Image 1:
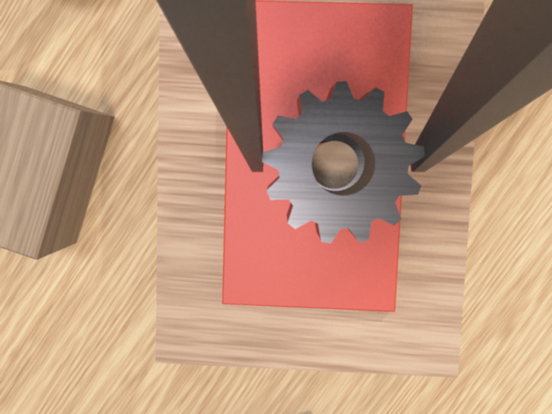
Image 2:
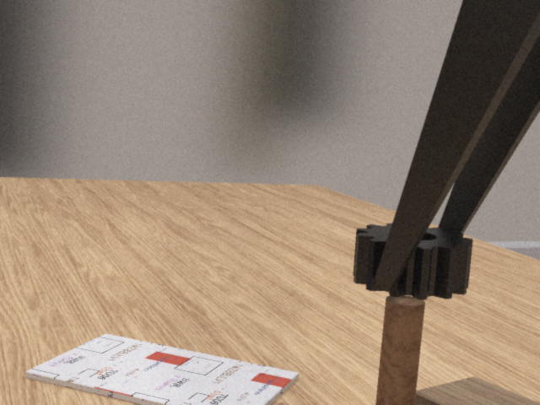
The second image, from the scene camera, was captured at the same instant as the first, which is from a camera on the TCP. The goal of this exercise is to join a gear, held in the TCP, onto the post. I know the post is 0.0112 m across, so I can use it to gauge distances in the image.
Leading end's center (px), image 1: (336, 162)
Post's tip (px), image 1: (334, 165)
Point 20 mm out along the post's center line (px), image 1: (340, 168)
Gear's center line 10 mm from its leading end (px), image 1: (341, 163)
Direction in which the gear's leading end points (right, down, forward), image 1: [0.00, -0.10, 0.99]
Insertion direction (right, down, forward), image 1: [0.04, -0.10, 0.99]
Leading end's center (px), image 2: (409, 282)
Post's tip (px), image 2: (405, 300)
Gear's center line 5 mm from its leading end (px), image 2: (411, 265)
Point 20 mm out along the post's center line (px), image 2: (412, 231)
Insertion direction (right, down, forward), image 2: [-0.07, 0.99, 0.14]
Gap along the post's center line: 5 mm
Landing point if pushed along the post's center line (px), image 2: (407, 300)
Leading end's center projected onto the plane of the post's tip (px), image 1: (334, 161)

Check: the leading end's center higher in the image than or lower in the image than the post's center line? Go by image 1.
Higher

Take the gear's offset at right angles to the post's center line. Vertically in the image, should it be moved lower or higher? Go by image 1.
Lower

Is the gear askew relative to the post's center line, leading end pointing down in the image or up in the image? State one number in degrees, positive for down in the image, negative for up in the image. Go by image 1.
0

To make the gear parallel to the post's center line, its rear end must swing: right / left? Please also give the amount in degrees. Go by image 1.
Left, 2 degrees

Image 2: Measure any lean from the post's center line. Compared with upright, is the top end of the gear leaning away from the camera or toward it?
toward
